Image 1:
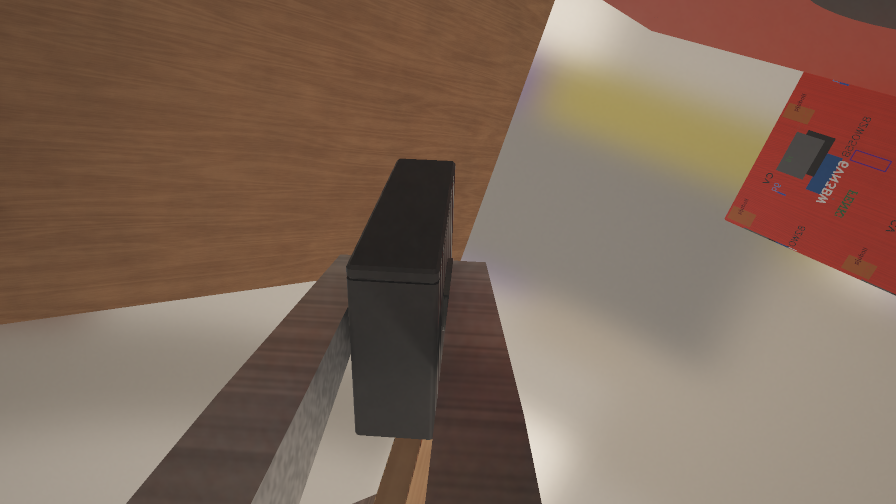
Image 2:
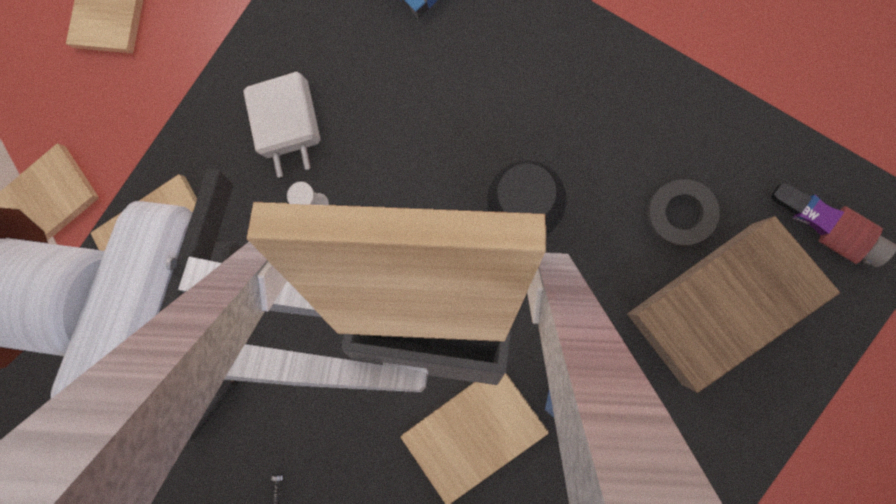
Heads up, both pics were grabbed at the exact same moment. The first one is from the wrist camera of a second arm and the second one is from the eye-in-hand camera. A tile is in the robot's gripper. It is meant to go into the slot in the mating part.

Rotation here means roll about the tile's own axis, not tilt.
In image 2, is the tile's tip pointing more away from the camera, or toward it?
away
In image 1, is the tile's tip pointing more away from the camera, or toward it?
toward
